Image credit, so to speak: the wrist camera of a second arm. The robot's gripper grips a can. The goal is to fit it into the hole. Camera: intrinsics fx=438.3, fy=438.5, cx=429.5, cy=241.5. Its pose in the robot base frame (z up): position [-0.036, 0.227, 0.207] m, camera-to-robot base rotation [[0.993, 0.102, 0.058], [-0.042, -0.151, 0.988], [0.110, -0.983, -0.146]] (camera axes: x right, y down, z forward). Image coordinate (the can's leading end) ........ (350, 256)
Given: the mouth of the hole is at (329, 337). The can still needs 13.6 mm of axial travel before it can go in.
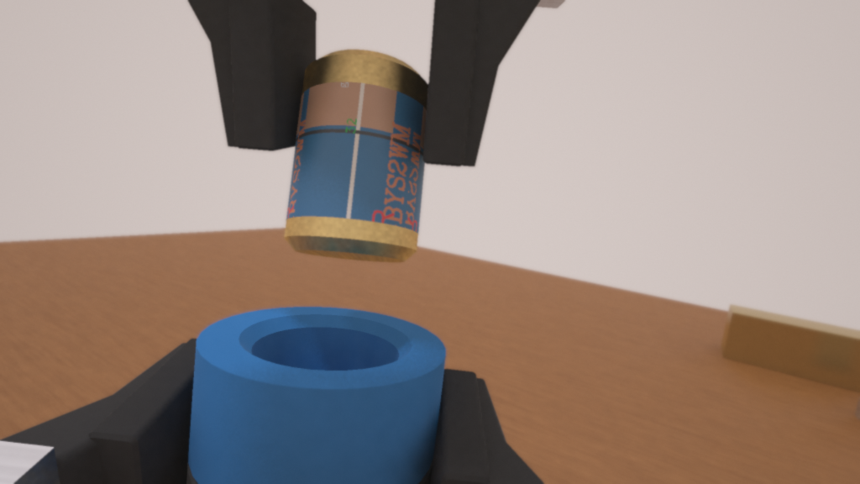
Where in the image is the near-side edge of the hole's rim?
(325, 364)

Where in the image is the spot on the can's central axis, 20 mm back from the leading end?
(362, 148)

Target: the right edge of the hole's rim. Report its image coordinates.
(399, 341)

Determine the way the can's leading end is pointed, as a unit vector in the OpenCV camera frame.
[-0.09, 0.99, -0.11]

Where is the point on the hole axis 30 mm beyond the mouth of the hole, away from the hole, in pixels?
(346, 161)

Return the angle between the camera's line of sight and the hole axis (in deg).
71.6

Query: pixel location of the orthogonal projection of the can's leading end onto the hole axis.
(336, 258)

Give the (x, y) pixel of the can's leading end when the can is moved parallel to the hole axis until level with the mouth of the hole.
(343, 330)

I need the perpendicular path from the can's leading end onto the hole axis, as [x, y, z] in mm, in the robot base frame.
[-1.8, -4.4, 0.3]

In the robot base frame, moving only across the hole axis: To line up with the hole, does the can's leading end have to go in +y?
no

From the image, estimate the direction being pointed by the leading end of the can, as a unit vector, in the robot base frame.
[0.01, -0.26, -0.97]

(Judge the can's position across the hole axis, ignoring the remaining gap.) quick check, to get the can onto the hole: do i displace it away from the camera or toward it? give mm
toward the camera, 4.2 mm

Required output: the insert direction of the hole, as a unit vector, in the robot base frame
[-0.01, -0.06, -1.00]

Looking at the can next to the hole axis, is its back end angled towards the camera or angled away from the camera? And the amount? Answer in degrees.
11.7° away

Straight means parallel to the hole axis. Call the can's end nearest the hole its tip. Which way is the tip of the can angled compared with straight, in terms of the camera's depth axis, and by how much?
Toward the camera, 11.7°

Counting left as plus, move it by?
2.3 mm

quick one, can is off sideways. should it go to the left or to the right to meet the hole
to the left
